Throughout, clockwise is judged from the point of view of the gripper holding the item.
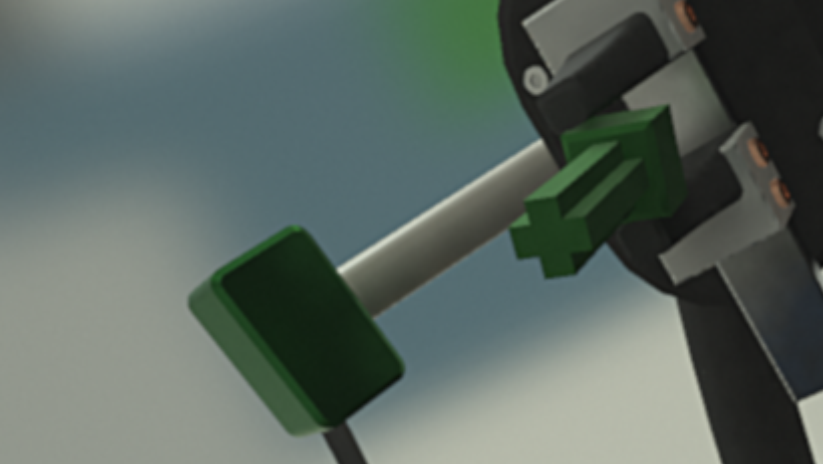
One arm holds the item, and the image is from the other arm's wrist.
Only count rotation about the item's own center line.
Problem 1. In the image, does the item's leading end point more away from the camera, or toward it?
toward

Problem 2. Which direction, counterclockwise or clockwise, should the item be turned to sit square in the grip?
clockwise
